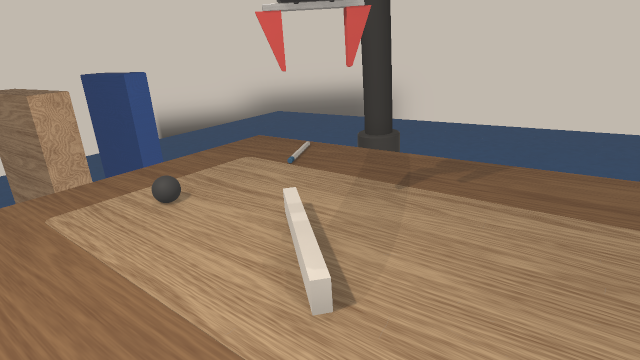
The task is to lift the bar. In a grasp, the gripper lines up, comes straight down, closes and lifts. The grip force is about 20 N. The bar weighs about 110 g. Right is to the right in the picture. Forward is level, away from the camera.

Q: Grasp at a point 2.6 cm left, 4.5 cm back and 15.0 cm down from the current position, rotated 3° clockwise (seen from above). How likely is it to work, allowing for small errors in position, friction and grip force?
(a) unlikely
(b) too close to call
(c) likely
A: b
